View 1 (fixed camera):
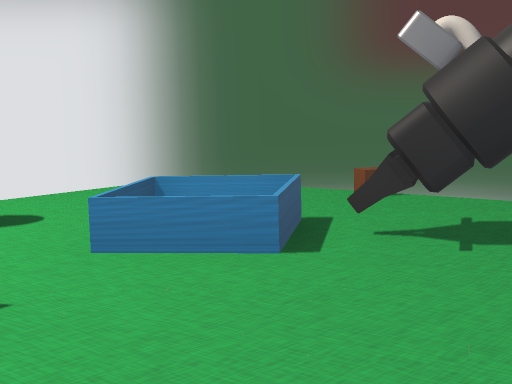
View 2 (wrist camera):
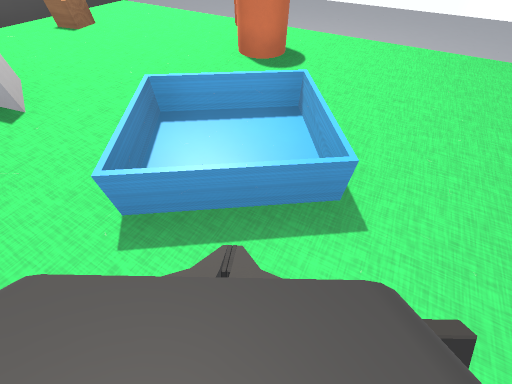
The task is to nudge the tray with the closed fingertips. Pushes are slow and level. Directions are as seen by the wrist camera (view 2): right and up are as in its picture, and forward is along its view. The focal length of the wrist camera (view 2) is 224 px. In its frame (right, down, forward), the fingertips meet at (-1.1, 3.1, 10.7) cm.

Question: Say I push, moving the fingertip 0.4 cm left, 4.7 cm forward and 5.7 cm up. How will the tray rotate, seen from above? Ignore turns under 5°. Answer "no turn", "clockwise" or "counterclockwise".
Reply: no turn

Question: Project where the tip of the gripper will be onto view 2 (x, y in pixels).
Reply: (234, 155)

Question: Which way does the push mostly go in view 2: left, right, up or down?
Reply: up

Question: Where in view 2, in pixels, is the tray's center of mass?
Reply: (231, 136)

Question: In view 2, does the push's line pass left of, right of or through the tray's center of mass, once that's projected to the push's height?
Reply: Through it

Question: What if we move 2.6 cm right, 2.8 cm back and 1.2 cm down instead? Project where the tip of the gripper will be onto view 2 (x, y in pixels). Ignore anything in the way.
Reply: (299, 313)

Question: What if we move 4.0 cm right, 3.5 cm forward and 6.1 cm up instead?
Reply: (301, 145)
